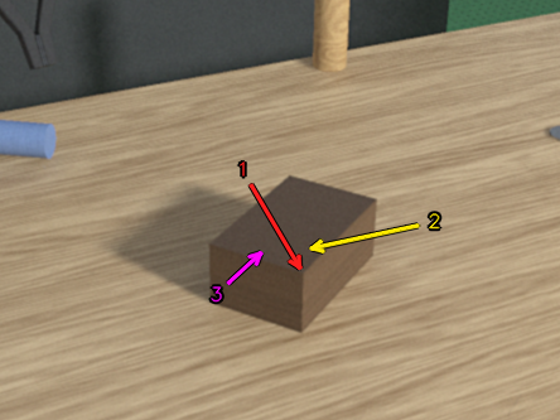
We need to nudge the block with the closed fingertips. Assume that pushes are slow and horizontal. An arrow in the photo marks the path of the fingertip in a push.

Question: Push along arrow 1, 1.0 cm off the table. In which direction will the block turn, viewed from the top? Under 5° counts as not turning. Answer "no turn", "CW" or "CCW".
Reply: CW
